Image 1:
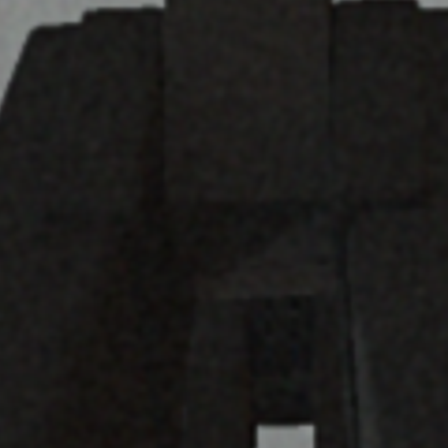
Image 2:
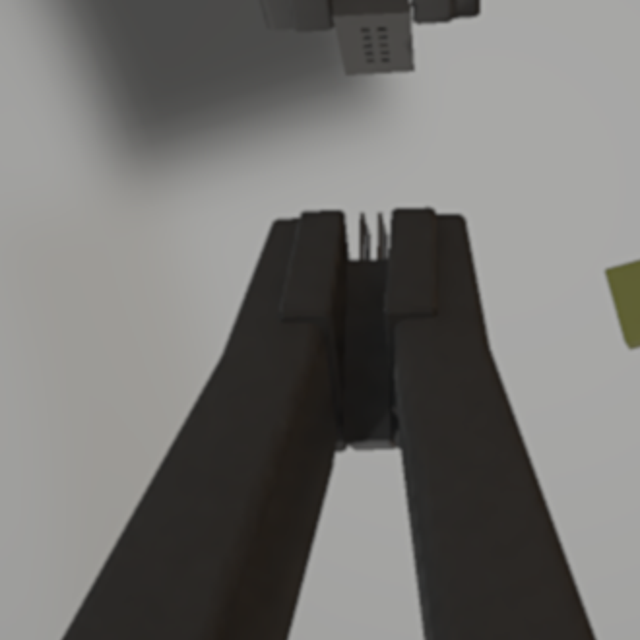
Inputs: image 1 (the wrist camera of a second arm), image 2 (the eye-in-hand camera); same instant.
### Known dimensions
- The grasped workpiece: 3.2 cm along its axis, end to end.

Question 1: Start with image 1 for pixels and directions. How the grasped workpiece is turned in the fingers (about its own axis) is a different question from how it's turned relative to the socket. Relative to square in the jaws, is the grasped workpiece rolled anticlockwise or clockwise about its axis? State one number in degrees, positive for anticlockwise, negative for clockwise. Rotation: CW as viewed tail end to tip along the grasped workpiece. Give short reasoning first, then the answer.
Across its tip, its midline runs from [264, 289] to [297, 288]
Square in the fingers, that would run from [264, 289] to [297, 288]
So it's rolled about 0°
Answer: 0
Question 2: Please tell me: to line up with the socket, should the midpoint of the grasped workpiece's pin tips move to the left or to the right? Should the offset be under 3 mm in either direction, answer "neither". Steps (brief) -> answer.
Tip at [280, 288], socket at [273, 180]
Gap along the axis ≈ 30.3 mm
Pushed straight in, it lands at [254, 189]
Its miss has a component of 21.0 px to the left
Scale that way ≈ 12.22 px/mm
Offset = 21.0 / 12.22 = 1.7 mm
Answer: neither
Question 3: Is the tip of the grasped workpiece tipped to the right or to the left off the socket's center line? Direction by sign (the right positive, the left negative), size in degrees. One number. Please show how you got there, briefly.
Tip at [280, 288]
30 mm back along its center line: [285, 362]
If it were straight, that would be at [300, 359]
The difference has a component of 15.3 px to the left
At about 8.87 px/mm, that's 15.3 / 8.87 = 1.7 mm
Its tail end leans asin(1.7 / 30) = 3° that way, so its tip points to the right
Answer: 3
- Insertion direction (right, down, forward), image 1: [0.02, -0.45, -0.89]
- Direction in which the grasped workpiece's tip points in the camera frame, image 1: [0.07, -0.46, -0.89]
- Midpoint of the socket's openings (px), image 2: [376, 46]
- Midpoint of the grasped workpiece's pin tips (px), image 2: [374, 224]
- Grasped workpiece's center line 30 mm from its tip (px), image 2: [370, 432]
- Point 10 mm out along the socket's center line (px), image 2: [379, 102]
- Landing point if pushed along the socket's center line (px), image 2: [366, 44]
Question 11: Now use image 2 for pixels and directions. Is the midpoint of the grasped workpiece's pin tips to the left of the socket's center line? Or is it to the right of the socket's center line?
Left
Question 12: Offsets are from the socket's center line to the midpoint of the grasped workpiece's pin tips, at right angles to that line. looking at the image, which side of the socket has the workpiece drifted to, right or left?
left
